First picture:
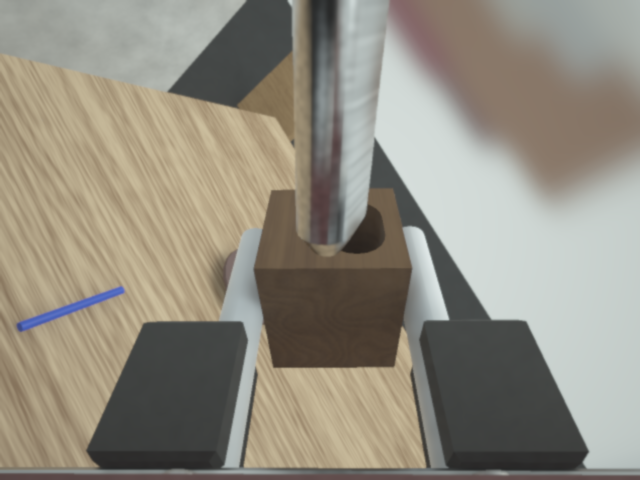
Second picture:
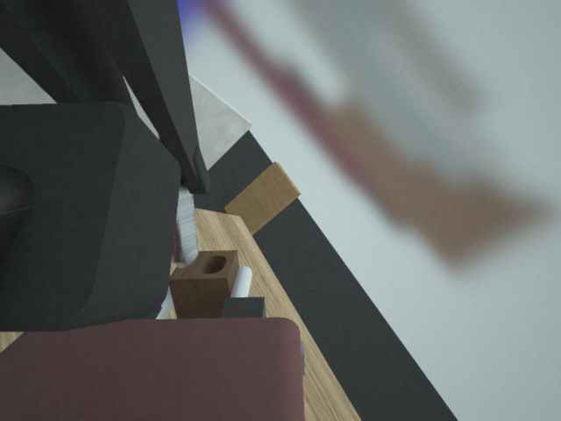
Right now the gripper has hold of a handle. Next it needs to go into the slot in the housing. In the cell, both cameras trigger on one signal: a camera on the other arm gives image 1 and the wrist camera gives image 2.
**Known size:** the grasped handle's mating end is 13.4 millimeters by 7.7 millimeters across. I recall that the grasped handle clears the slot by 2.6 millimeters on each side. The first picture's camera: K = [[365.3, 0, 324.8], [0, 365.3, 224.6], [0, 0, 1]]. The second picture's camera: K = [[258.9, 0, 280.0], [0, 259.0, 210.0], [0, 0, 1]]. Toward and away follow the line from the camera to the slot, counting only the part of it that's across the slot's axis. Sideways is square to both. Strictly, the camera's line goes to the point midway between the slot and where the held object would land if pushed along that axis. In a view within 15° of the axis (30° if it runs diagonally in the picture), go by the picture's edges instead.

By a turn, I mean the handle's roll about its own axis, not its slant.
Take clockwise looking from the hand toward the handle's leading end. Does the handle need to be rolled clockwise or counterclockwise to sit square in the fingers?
Counterclockwise
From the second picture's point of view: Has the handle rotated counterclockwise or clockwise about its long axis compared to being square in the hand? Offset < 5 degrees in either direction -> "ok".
Clockwise
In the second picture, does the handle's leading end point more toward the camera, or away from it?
Away
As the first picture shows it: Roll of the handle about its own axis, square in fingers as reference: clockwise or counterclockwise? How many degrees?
Clockwise, 27 degrees
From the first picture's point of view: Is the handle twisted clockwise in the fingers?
Yes
